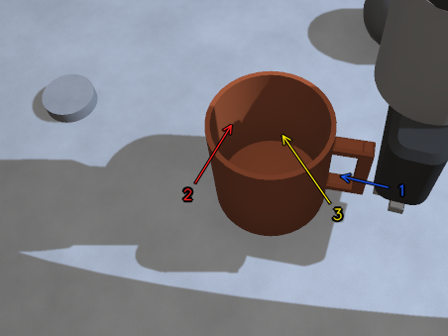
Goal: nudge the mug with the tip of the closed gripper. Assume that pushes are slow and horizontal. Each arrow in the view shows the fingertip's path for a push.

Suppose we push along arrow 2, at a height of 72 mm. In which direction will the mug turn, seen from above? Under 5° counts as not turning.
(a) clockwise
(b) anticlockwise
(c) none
a
